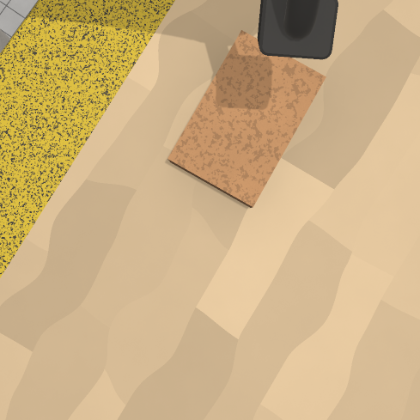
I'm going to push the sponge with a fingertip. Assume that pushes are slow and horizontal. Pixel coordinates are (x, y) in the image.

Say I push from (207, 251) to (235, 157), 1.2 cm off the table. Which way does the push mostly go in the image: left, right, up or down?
up

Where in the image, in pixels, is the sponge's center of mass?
(246, 120)

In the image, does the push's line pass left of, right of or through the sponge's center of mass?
Through it

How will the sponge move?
It slides along with almost no turn.
